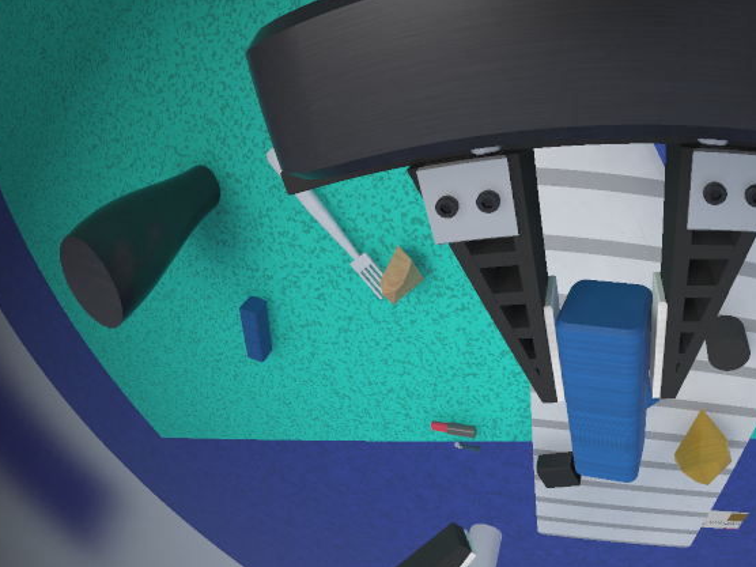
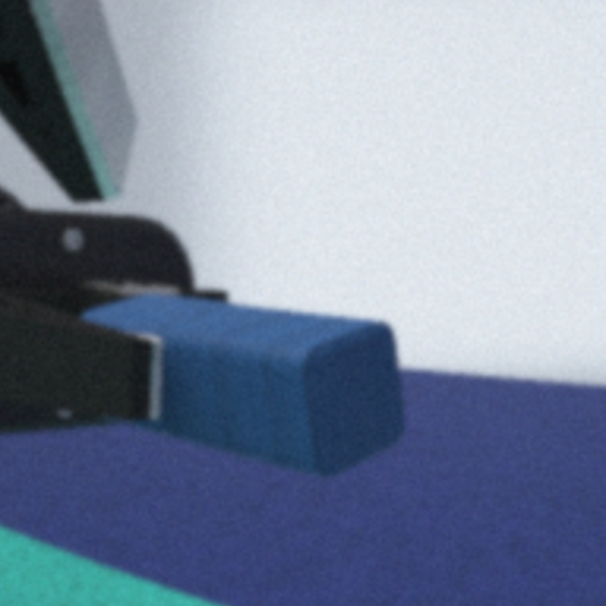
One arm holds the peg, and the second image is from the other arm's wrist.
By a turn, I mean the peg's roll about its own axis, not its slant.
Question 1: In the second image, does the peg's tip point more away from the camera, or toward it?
Toward

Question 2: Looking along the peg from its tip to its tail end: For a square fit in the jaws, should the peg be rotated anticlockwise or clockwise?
Clockwise

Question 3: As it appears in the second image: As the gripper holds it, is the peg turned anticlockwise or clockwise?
Anticlockwise

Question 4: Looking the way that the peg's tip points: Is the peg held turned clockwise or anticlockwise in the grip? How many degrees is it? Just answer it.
Clockwise, 13°
